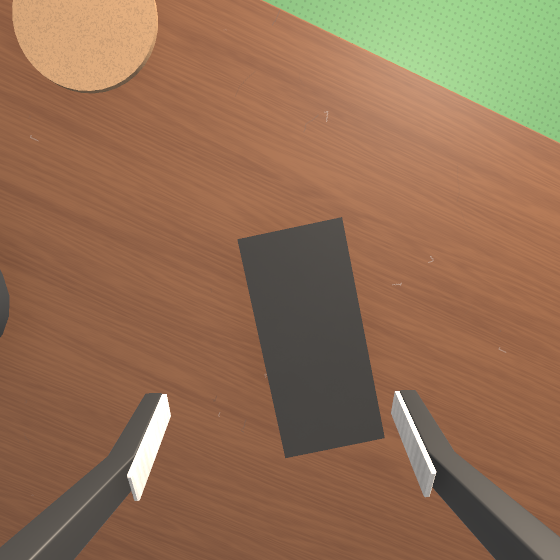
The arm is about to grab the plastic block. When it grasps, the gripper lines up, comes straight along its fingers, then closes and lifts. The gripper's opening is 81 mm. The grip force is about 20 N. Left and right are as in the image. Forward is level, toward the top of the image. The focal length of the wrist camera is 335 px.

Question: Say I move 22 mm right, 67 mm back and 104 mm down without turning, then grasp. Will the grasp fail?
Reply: Yes
